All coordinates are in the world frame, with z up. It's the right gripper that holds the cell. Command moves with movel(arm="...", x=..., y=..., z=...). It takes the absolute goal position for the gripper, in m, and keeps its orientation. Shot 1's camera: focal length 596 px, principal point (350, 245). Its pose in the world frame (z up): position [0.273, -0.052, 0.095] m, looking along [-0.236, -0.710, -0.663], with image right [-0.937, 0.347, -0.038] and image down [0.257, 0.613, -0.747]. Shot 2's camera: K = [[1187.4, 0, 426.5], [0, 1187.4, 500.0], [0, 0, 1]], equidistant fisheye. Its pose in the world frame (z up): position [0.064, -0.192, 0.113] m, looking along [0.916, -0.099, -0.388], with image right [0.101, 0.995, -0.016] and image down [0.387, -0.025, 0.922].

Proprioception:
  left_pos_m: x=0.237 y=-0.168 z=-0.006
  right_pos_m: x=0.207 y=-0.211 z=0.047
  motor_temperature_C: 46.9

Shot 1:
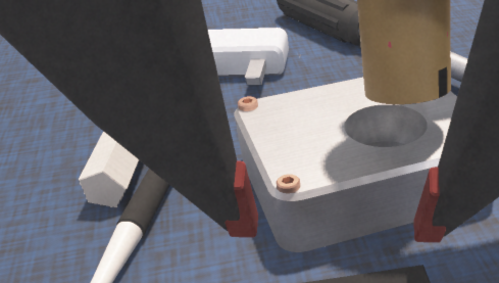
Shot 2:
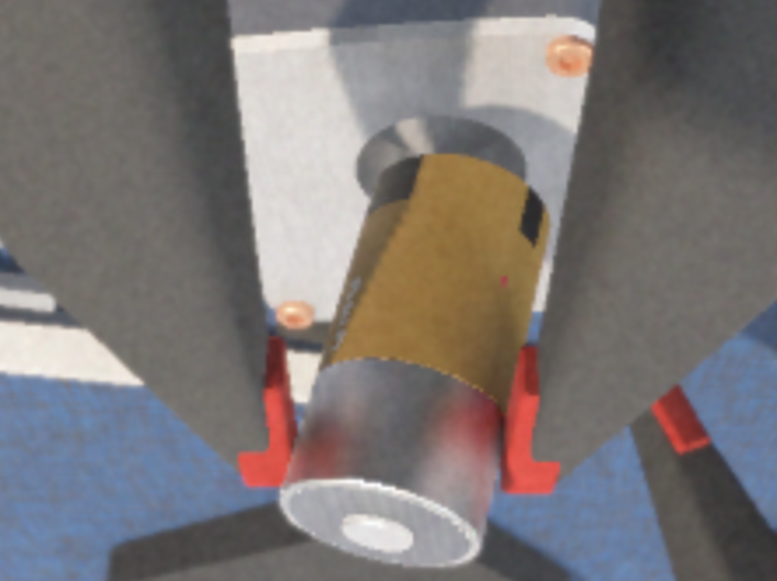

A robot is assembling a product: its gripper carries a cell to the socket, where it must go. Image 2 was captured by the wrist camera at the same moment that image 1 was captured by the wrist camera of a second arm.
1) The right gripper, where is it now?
x=0.207 y=-0.211 z=0.047
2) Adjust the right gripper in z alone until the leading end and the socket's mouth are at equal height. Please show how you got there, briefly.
Now at x=0.207 y=-0.211 z=0.047
Move by x=0.000 y=0.000 z=-0.012
x: 0.207 + 0.000 = 0.207
y: -0.211 + 0.000 = -0.211
z: 0.047 - 0.012 = 0.035
So: movel(arm="right", x=0.207, y=-0.211, z=0.035)
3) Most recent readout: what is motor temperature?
46.9 C
